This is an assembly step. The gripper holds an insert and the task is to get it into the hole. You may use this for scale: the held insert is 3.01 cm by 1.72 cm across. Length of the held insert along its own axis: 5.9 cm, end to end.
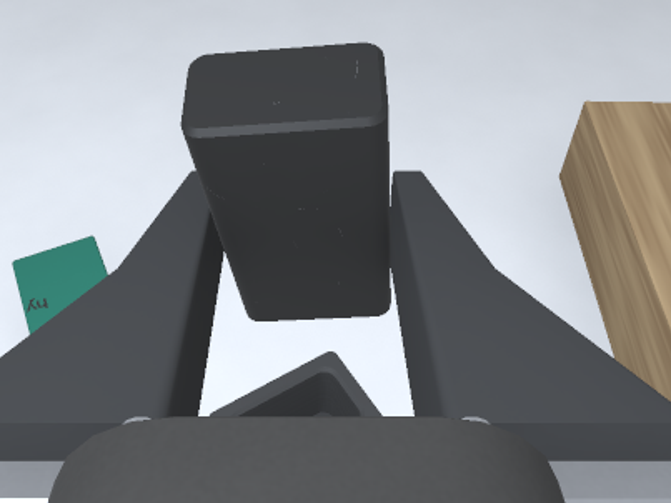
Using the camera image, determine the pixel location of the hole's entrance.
(296, 418)

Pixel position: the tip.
(318, 284)

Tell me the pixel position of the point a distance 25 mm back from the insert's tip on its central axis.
(306, 217)

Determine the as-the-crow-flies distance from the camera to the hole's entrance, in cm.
19.6 cm

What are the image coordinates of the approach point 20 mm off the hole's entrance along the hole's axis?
(295, 377)

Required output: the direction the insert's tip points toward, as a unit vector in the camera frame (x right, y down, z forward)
[0.10, 0.58, 0.81]

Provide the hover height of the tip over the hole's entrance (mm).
49.6

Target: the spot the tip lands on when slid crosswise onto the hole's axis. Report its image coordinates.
(293, 302)

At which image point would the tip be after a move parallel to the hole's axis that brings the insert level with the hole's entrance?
(316, 402)

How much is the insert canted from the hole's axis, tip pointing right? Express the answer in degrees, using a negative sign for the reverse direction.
5.6

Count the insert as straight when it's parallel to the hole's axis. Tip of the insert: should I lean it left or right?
Left.

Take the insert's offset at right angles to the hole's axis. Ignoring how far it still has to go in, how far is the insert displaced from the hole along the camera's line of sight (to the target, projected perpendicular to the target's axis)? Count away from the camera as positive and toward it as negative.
+4.6 mm

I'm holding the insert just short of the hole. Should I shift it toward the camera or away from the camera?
I should shift it toward the camera.

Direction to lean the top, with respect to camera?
Away from the camera.

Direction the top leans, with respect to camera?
Toward the camera.

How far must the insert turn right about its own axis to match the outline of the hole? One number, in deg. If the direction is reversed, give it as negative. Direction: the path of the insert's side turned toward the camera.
31.7
